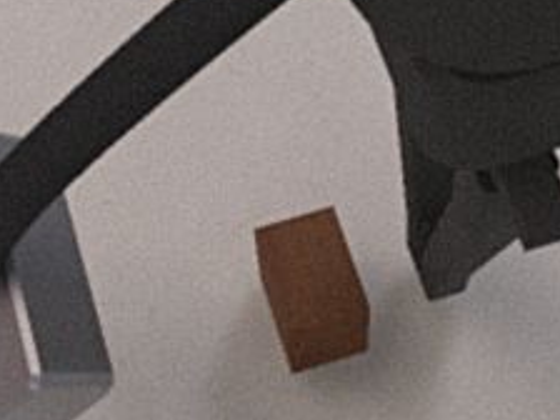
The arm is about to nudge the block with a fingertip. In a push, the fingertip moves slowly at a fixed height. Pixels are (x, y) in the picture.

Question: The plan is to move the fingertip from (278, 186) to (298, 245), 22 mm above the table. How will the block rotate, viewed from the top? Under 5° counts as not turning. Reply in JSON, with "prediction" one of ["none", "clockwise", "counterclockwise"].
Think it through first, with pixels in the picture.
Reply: In the picture, it goes mostly down.
The center of mass is at (312, 291). Projected to the push's height, it's at (311, 286).
The push's line passes through the center of mass.
Pushing down, through the center of mass, slides it with almost no turn.
Answer: {"prediction": "none"}
